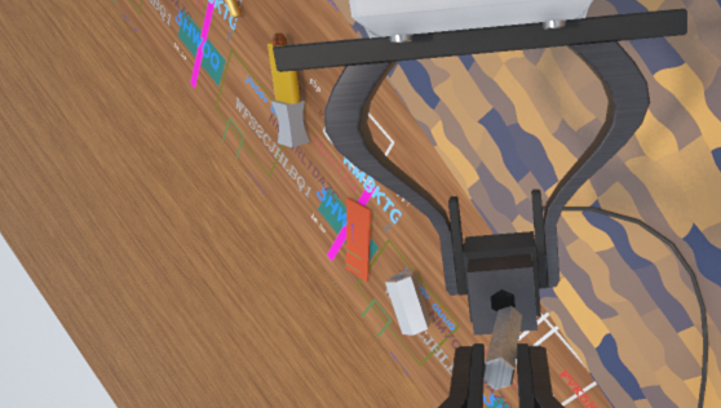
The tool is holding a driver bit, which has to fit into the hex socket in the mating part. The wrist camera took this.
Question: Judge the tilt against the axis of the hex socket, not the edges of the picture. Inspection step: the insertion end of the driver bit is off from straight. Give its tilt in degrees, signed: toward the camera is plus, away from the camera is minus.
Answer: -8°

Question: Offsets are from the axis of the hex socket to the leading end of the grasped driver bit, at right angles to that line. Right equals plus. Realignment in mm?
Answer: -1.4 mm

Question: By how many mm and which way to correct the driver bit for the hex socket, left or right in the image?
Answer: 1.4 mm left

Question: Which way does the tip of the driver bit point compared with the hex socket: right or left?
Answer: Right

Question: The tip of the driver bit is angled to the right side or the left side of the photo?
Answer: It is angled to the right side.

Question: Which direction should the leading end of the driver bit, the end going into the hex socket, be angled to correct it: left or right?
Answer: left

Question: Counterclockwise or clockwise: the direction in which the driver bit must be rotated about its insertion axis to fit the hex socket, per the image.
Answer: counterclockwise
